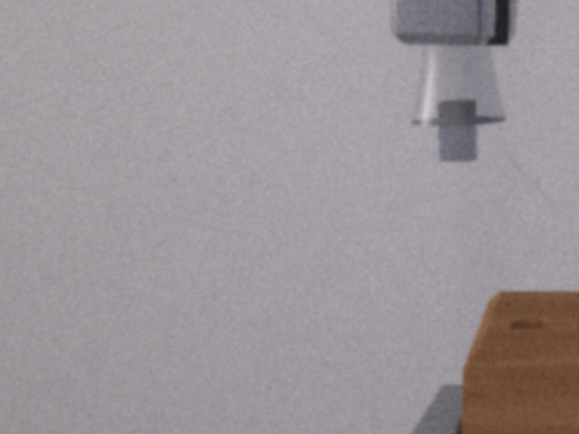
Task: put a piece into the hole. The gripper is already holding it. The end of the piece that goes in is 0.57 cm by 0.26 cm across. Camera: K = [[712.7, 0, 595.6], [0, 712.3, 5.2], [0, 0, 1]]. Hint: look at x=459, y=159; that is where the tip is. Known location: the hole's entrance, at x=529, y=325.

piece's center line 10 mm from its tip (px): x=457, y=93
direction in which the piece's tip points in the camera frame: [0.03, 1.00, 0.02]
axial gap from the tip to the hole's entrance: 26.5 mm
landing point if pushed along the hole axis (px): x=459, y=337
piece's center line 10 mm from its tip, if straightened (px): x=459, y=93
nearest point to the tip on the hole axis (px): x=529, y=154

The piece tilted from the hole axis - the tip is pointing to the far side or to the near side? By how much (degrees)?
2 degrees to the far side

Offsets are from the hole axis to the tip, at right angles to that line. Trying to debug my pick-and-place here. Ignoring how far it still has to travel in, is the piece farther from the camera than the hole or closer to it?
Closer

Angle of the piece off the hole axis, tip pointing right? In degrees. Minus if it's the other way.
+2
